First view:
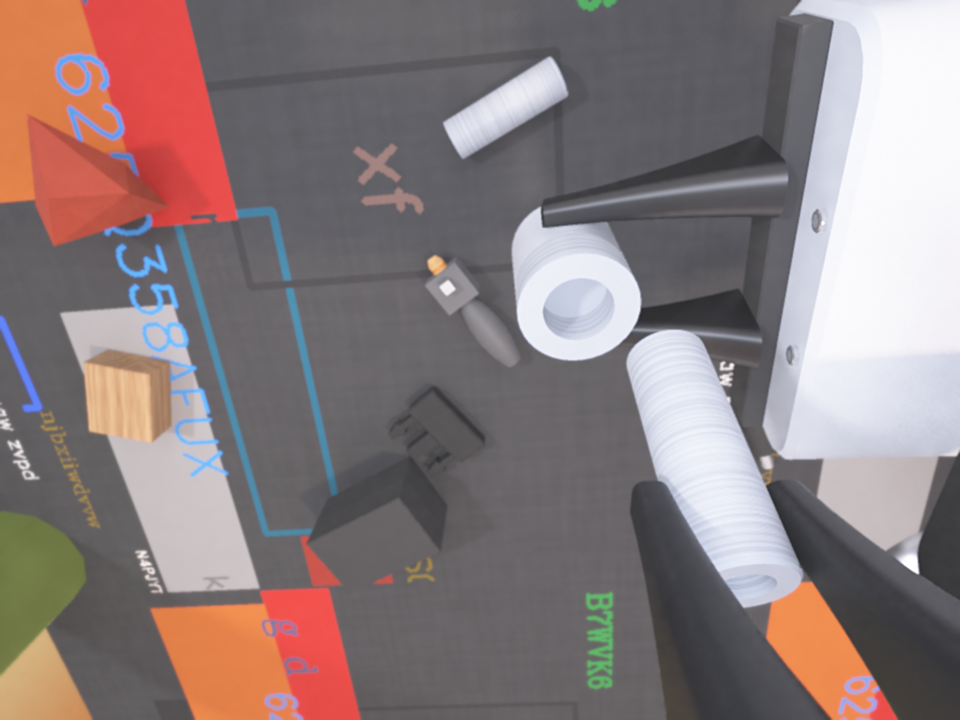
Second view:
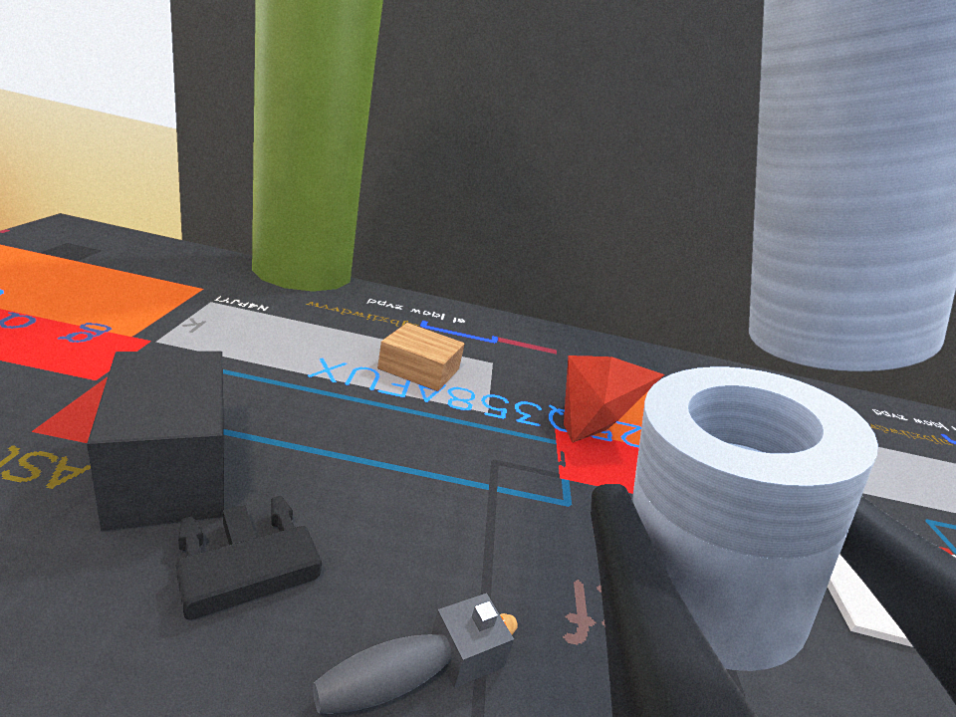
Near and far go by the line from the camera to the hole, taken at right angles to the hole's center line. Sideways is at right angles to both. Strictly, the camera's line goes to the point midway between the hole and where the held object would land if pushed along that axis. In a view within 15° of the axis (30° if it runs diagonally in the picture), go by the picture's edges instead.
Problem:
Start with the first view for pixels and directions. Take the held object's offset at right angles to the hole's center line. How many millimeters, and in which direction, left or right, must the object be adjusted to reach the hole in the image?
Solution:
14.1 mm, left
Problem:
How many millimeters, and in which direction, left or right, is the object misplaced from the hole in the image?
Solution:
14.1 mm, right
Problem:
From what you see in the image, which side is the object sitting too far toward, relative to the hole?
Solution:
The right
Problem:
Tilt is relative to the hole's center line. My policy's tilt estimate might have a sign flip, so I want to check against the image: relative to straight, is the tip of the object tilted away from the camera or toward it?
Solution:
The tip is tilted toward the camera.
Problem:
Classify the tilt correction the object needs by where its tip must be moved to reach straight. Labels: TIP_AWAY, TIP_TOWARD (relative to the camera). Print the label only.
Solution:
TIP_AWAY
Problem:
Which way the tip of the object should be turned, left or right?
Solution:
It should be turned to the left.
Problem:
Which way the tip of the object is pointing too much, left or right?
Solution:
It points too much to the right.
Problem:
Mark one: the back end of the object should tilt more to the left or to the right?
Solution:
right
